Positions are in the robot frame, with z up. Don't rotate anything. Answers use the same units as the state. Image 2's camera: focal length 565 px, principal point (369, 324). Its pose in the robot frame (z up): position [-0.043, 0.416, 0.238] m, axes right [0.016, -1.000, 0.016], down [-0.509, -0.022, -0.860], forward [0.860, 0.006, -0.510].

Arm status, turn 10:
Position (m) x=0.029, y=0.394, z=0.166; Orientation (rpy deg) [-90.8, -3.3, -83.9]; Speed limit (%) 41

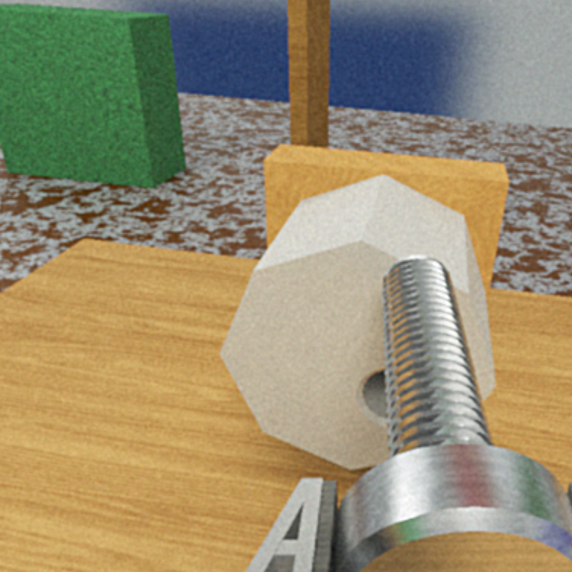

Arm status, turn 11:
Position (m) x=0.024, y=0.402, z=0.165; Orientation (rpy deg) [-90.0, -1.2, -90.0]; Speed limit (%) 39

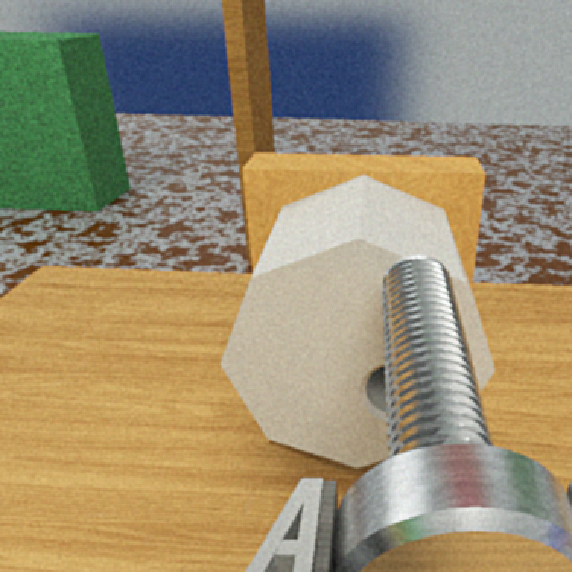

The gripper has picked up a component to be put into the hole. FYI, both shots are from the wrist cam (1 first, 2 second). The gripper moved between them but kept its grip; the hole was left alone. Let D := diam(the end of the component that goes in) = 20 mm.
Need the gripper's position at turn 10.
x=0.029, y=0.394, z=0.166
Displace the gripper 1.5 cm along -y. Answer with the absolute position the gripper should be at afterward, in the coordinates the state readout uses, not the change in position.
x=0.024, y=0.387, z=0.165
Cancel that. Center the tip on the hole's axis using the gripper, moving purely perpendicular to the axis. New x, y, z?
x=0.024, y=0.405, z=0.120
